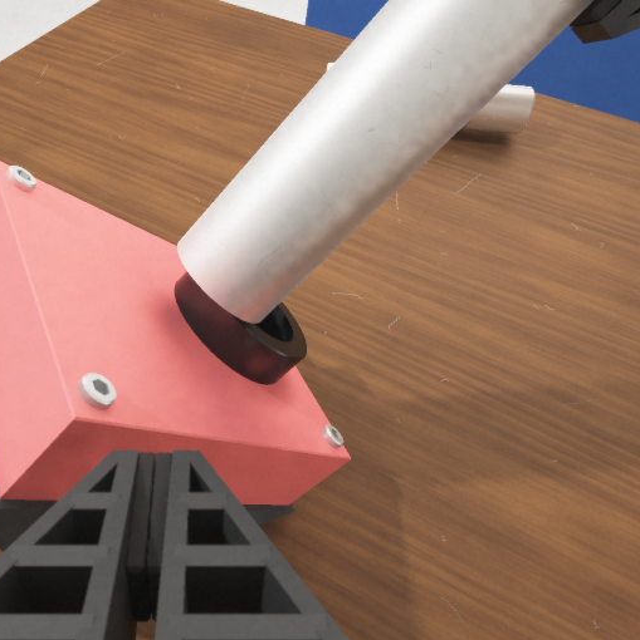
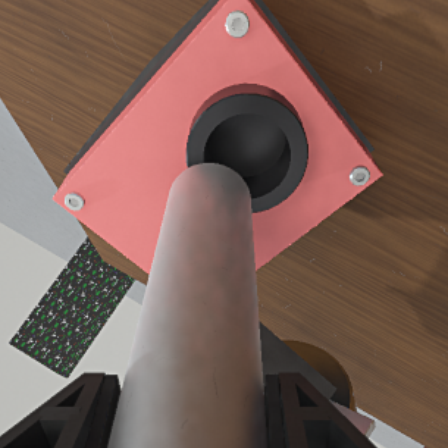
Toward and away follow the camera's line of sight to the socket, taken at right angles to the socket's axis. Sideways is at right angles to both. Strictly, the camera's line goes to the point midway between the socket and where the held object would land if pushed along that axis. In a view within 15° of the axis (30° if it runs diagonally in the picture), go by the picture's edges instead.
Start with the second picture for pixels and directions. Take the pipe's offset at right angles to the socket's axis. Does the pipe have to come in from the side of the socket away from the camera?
Yes
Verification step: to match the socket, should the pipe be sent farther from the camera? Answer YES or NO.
NO
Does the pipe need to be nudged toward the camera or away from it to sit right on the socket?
Toward it
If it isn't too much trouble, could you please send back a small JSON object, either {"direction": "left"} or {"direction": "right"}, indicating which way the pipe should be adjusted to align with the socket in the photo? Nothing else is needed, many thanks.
{"direction": "right"}
